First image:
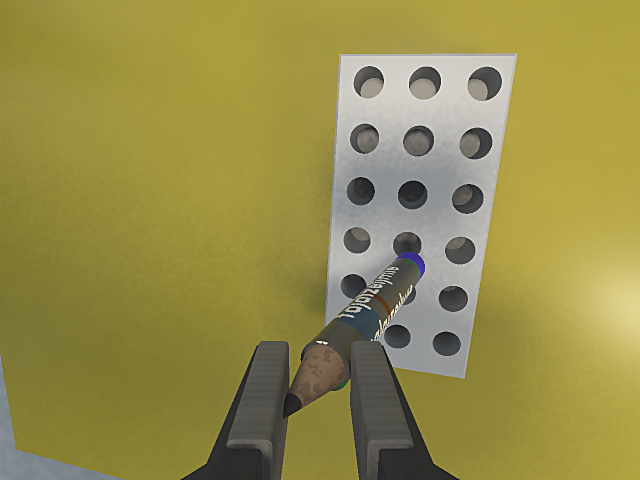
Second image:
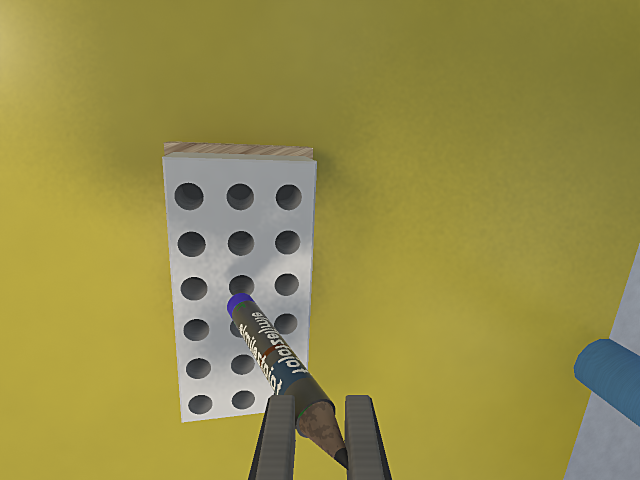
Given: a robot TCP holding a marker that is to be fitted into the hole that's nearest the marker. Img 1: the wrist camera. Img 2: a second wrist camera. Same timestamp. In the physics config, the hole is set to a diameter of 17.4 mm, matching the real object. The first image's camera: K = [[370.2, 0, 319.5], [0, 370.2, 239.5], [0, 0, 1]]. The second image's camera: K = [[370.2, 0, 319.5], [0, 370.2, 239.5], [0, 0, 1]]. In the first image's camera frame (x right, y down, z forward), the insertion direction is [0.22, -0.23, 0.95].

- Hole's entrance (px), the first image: [407, 245]
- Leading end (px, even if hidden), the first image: [410, 265]
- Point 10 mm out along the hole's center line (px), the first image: [407, 249]
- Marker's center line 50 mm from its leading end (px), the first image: [381, 299]
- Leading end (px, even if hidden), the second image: [239, 304]
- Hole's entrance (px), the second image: [241, 286]
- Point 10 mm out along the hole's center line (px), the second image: [242, 292]
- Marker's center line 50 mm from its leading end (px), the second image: [267, 345]
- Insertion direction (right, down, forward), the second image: [-0.22, -0.29, 0.93]
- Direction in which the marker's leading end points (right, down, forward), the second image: [-0.45, -0.25, 0.86]
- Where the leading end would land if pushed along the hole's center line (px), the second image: [239, 283]
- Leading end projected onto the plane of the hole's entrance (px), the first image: [409, 250]
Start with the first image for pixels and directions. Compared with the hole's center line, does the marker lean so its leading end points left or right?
Right
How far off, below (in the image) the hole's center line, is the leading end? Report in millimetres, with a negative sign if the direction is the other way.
2.9
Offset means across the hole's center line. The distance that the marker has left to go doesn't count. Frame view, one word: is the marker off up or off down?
down
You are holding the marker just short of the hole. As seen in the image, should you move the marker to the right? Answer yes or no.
No
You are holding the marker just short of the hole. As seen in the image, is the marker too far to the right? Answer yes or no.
Yes
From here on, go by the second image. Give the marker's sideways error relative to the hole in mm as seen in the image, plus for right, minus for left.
-1.7 mm
